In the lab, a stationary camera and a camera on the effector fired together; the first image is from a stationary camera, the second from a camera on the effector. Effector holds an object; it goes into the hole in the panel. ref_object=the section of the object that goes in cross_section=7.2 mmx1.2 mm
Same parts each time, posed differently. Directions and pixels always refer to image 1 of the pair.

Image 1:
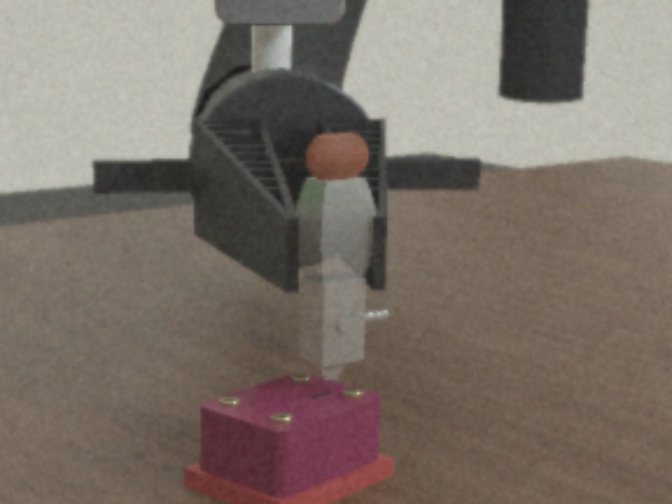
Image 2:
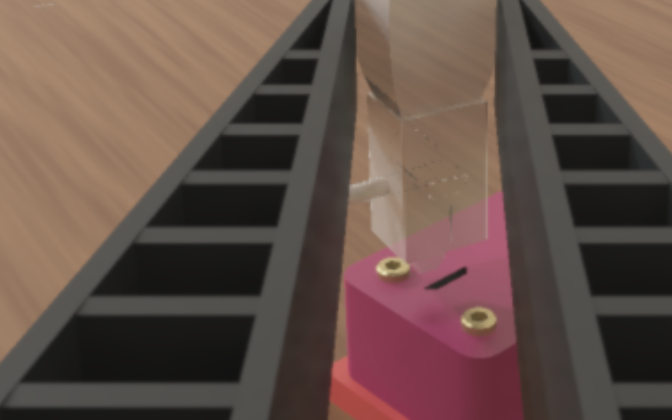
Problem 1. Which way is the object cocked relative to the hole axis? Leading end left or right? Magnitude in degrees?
0.0°
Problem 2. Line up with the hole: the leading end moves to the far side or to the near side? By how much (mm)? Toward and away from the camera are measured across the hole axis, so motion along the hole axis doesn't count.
near side, 2.5 mm
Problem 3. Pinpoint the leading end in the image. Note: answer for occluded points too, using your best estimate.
(330, 379)

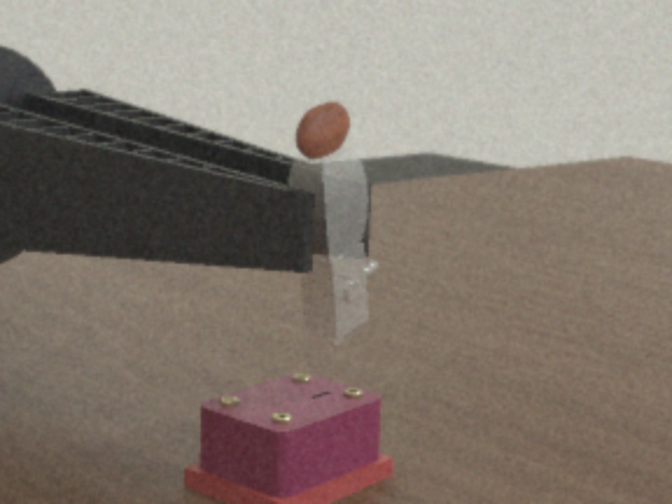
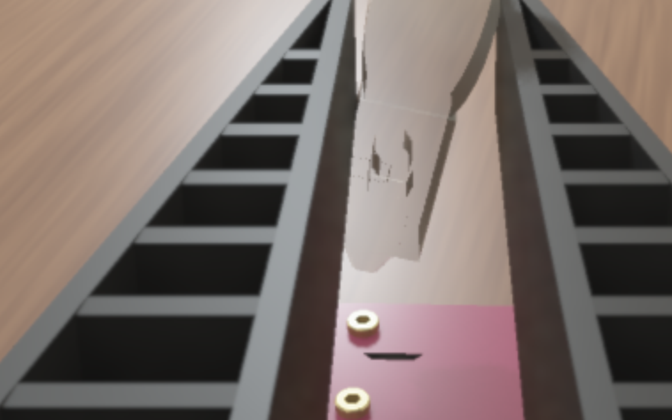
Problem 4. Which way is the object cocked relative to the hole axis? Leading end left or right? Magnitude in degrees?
right, 5.1°
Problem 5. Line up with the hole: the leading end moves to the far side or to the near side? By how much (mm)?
near side, 1.7 mm
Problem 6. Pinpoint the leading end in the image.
(338, 343)

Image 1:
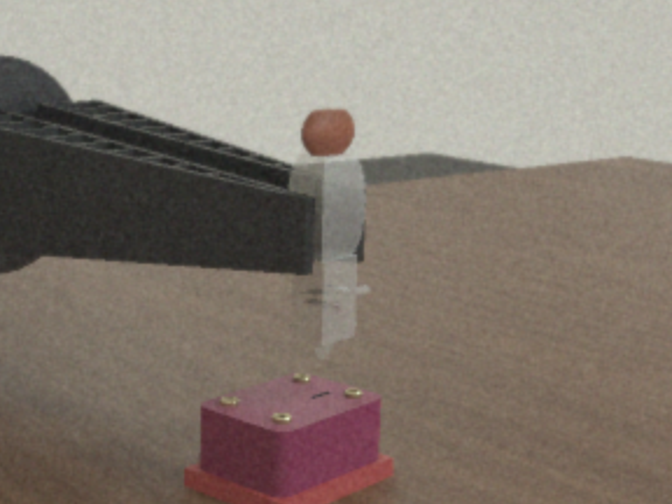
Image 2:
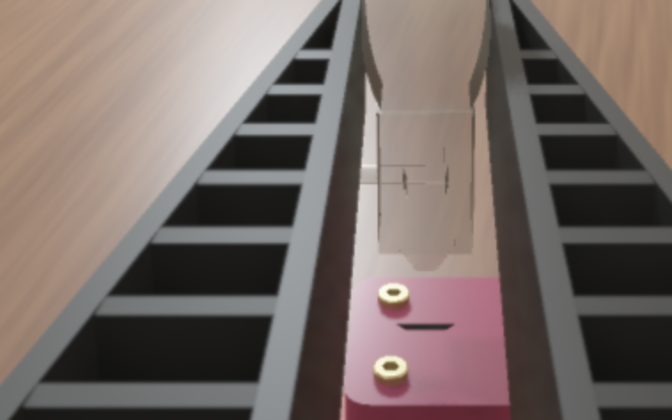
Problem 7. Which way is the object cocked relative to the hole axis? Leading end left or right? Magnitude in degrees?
0.0°
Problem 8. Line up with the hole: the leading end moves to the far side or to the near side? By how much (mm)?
0.0 mm
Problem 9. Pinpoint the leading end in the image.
(322, 358)

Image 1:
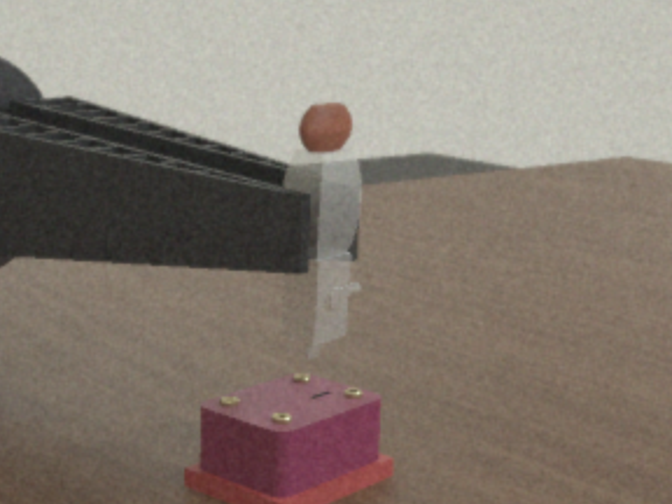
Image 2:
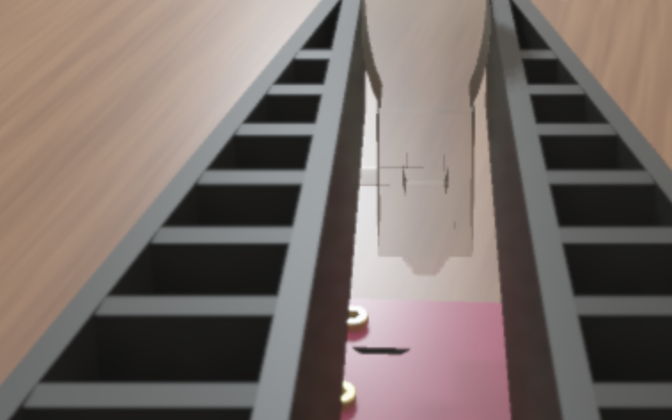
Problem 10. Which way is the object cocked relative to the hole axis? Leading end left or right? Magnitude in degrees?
left, 2.0°
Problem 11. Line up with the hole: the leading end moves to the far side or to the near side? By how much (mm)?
far side, 5.3 mm
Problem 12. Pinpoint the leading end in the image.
(312, 357)
